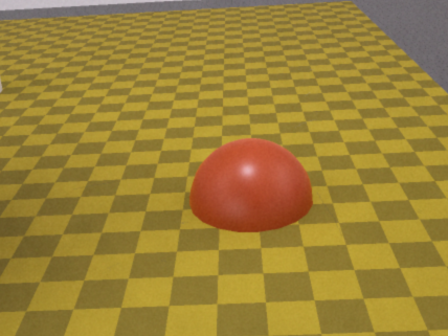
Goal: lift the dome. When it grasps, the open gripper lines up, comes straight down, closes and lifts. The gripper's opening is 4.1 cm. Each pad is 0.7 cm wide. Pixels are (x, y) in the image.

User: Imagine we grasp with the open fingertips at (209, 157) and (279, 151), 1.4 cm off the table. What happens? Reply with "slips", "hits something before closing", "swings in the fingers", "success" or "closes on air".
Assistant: slips
